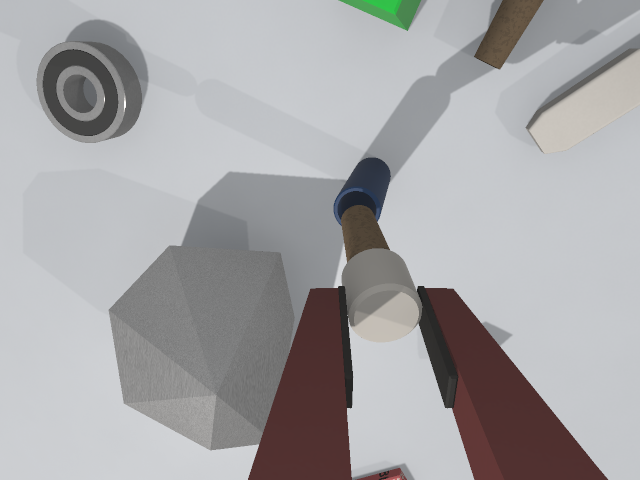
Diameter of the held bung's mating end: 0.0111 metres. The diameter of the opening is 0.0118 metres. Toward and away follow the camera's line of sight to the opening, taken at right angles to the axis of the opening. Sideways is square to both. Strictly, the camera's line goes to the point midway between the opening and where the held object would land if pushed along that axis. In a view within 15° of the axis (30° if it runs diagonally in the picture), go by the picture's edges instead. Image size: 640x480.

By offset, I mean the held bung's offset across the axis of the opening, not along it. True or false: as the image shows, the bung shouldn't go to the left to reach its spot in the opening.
False

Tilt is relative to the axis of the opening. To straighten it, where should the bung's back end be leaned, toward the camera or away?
It should be leaned toward the camera.

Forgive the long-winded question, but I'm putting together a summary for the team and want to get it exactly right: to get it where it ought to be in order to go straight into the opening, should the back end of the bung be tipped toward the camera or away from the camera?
Toward

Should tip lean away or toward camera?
away

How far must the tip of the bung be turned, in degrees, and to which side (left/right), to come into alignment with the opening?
18 degrees, right

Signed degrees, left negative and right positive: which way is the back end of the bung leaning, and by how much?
+18°
